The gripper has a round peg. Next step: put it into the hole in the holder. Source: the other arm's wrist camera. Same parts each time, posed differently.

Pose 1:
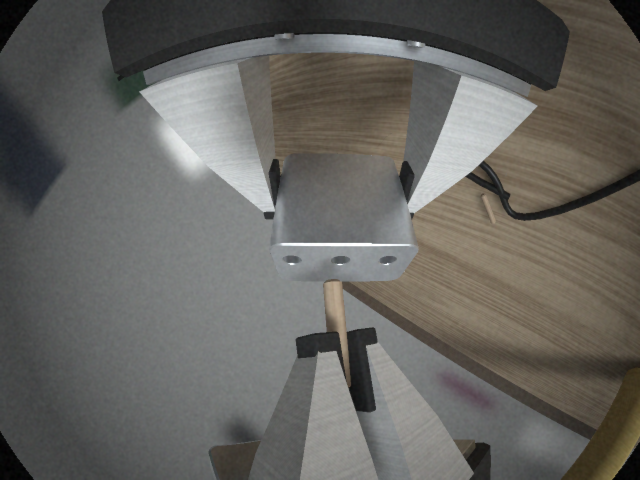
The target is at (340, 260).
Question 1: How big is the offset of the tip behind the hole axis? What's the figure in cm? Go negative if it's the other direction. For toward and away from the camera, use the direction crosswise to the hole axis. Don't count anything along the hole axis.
-0.60
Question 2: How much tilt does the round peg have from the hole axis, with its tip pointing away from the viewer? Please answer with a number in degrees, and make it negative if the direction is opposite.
-10.5
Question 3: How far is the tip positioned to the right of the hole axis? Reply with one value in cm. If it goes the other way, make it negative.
-0.28
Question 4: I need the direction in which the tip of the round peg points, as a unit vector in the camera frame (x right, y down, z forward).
[-0.07, -0.93, 0.37]
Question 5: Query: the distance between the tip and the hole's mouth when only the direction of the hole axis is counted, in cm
0.96 cm

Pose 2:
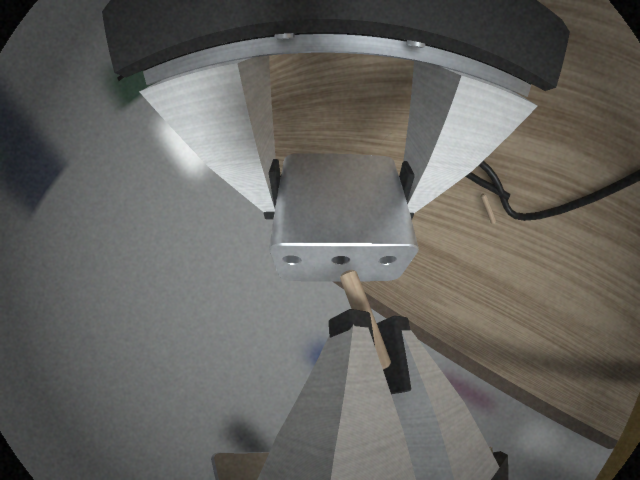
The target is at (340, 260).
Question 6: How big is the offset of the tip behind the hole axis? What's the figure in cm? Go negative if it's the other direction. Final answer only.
-0.25
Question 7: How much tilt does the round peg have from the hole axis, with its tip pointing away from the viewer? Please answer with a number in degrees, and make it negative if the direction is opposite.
-11.7
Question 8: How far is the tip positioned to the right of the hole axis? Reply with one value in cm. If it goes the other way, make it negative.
0.20
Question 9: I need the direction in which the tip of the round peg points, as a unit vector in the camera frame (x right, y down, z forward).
[-0.32, -0.88, 0.36]
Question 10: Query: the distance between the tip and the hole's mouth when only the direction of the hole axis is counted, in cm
0.55 cm

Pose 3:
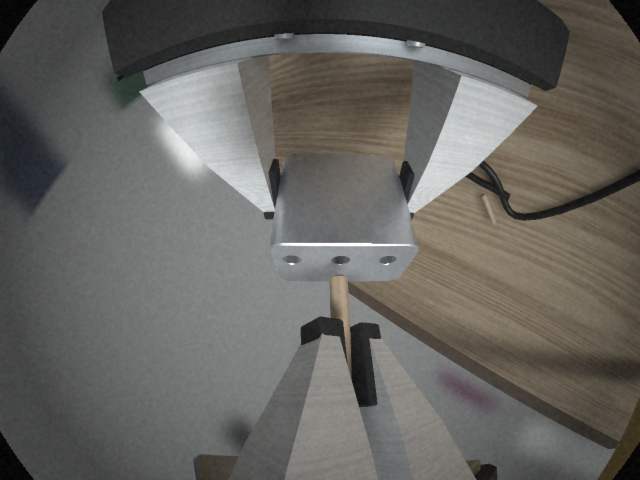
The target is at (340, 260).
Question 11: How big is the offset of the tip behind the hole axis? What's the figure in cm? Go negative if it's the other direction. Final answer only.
-0.28
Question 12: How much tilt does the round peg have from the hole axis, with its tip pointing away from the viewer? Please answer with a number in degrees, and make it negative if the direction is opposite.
-3.4
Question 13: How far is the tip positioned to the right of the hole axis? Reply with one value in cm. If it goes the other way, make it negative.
-0.09
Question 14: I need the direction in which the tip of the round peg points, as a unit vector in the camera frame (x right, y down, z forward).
[-0.01, -0.88, 0.48]
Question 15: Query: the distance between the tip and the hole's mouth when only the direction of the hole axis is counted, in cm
0.70 cm
